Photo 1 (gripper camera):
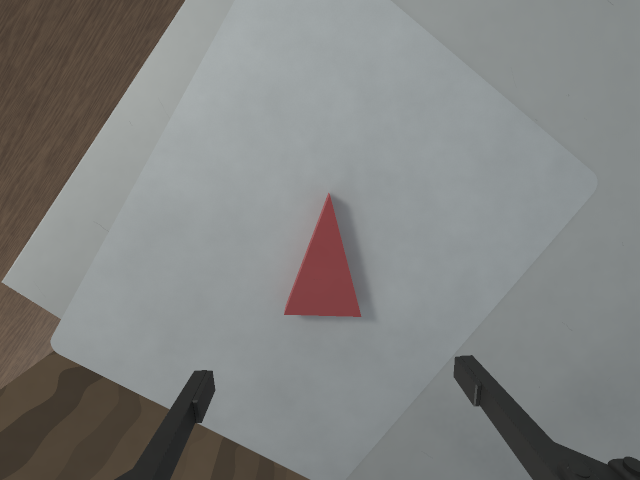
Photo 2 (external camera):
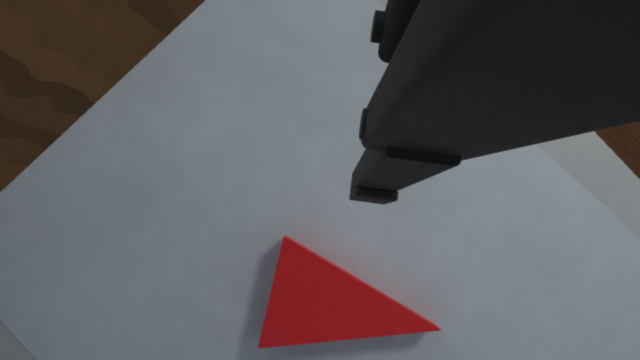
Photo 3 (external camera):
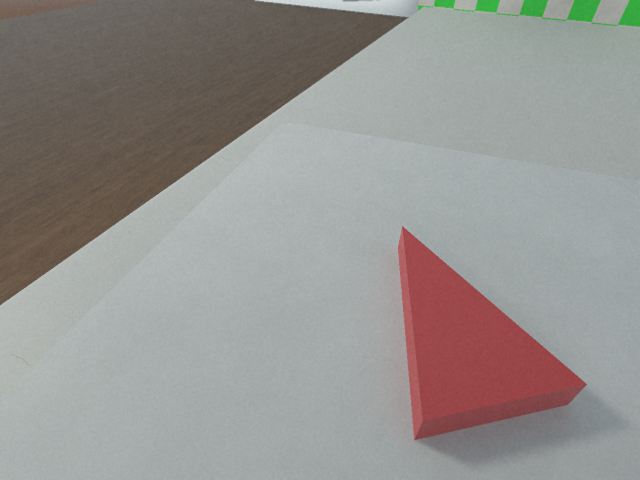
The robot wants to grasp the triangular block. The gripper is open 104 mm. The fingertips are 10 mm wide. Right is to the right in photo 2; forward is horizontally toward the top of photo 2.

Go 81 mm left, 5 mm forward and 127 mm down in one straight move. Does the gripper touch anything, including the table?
No
